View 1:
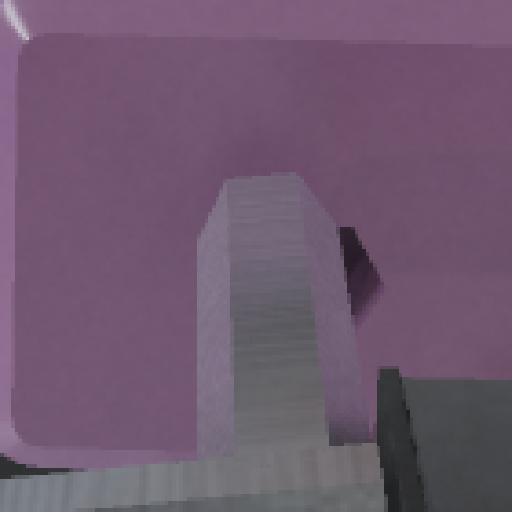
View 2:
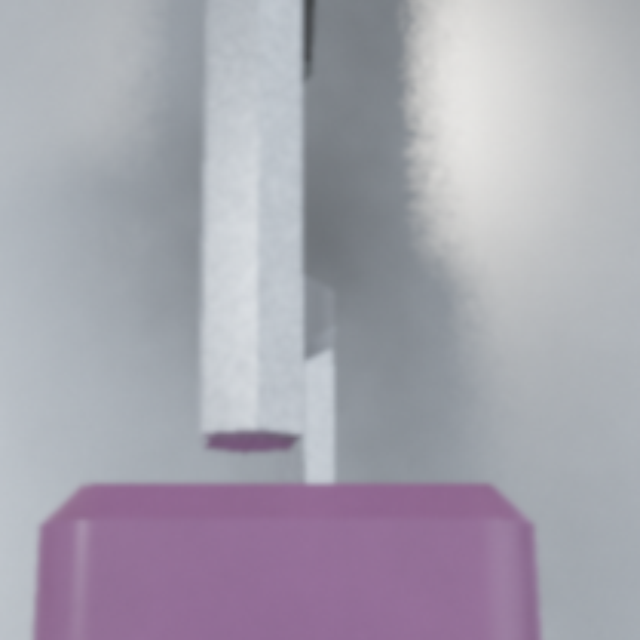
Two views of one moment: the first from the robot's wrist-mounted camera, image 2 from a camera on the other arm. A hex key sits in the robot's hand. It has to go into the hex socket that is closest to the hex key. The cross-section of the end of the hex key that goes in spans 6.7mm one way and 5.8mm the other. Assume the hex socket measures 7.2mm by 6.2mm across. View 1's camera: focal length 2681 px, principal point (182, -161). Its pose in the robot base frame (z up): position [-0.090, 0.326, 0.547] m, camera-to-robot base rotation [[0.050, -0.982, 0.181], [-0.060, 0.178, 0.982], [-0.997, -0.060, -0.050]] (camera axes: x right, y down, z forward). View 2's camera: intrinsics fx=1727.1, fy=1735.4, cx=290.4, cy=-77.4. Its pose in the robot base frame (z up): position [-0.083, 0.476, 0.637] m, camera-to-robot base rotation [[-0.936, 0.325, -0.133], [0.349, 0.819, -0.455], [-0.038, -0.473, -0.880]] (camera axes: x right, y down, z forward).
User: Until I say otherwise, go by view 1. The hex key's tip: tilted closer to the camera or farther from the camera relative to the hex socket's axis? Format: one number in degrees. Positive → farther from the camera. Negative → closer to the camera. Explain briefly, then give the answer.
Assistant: If it were straight, the hex key would be seen about 18° from end-on
It's seen about 18° from end-on
Its back end leans 18 - 18 = 0°
Answer: 0

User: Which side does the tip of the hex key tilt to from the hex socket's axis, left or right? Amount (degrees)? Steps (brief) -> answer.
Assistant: Tip at (267, 231)
30 mm back along its center line: (288, 490)
If it were straight, that would be at (288, 490)
The difference has a component of 0.0 px right
At about 27.24 px/mm, that's 0.0 / 27.24 = 0.0 mm
Its back end leans asin(0.0 / 30) = 0° that way
Answer: 0°

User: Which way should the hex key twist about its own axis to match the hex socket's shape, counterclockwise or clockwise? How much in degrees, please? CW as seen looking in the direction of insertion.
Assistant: clockwise, 8°

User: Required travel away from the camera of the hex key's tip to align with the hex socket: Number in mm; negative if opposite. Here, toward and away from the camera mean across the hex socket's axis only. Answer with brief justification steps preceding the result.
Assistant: View 1: tip at (267, 231), hex socket at (313, 285)
View 2: tip at (249, 445), hex socket at (318, 519)
Let g be the gap along the axis, d the offset away from view 1's camera, and s the offset to the right in view 1
s ≈ -1.9 mm
In view 1 it looks -2.8 mm out along the axis: 0.34 g + 0.94 d + 0.02 s = -2.8
In view 2 it looks 4.0 mm out along the axis: 0.99 g - 0.02 d - 0.12 s = 4.0
Solving: g = 3.7 mm, d = -4.3 mm
Answer: 4.3
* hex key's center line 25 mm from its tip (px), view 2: (252, 40)
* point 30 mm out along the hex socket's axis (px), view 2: (314, 36)
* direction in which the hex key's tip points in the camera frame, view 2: [0.00, 0.90, -0.43]
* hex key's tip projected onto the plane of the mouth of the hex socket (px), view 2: (248, 513)
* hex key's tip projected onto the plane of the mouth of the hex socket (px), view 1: (265, 206)
